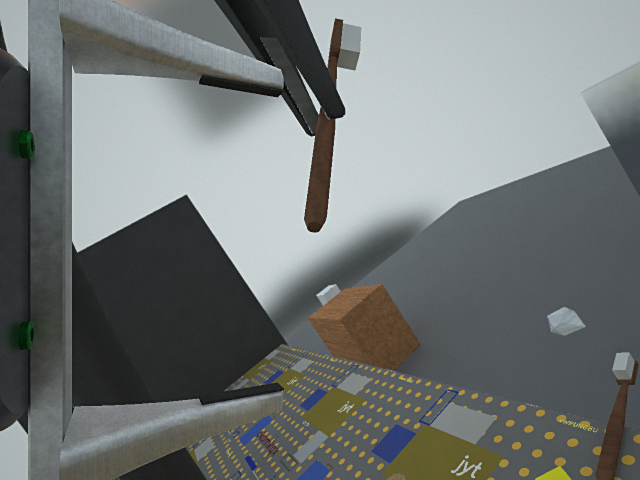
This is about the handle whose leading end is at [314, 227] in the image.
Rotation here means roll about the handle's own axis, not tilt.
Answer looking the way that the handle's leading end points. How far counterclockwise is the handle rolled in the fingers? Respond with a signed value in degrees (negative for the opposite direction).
-29.5
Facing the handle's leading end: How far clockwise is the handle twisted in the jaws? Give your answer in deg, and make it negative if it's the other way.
-29.5
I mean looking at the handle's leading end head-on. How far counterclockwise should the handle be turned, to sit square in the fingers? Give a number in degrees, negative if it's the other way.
-29.5
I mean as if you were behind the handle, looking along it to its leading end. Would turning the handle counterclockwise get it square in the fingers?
yes
